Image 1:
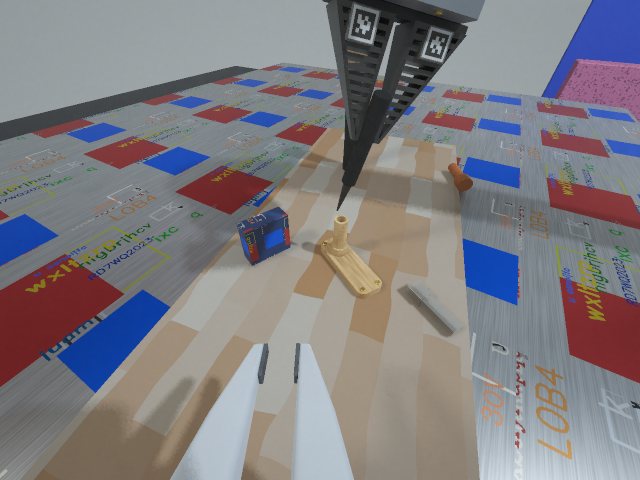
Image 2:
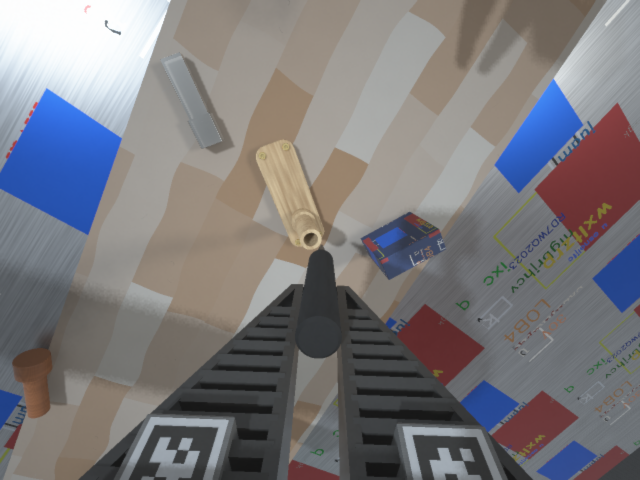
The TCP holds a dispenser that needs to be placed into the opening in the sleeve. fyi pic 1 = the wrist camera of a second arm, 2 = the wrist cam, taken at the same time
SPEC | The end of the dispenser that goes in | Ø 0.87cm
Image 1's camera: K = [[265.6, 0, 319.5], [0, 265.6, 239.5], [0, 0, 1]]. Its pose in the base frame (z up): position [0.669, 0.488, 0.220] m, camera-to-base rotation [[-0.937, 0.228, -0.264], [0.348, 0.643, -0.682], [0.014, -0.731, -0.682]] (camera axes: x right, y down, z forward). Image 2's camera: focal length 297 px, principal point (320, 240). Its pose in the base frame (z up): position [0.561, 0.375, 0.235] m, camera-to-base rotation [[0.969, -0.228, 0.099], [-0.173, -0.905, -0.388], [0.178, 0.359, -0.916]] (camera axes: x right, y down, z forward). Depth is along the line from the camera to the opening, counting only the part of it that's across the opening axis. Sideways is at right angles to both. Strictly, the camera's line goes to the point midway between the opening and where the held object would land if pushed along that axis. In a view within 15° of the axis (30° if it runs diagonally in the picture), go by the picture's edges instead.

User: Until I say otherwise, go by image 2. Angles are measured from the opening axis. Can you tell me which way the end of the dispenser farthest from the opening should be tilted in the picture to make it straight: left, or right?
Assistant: Right

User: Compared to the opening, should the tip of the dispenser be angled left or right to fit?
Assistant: Left.

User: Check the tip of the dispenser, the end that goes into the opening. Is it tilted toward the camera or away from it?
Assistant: Away from it

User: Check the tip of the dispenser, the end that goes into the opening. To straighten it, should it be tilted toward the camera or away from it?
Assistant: Toward the camera

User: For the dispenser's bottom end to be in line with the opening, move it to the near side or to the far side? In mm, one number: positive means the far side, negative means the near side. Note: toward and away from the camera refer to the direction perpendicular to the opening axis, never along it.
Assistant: -2

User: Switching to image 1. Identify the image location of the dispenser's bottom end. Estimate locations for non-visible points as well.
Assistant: (337, 210)

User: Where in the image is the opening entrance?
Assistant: (341, 219)

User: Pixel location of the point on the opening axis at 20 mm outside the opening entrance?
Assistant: (342, 202)

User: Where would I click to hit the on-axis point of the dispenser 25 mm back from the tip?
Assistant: (345, 190)

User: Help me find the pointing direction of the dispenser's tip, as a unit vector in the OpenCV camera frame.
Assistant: [-0.23, 0.62, 0.75]

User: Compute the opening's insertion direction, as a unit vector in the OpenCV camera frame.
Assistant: [-0.01, 0.73, 0.68]

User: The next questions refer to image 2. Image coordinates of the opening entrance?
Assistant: (310, 239)

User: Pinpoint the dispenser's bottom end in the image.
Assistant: (321, 245)

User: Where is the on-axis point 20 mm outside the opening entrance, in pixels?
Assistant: (315, 251)

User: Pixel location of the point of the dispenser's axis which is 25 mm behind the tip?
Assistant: (321, 256)

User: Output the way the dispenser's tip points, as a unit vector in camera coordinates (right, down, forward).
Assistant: [0.01, -0.21, 0.98]

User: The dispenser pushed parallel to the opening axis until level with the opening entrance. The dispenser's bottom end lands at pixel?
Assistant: (318, 239)

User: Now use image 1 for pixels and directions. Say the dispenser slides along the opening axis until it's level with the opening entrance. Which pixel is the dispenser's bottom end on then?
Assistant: (336, 219)
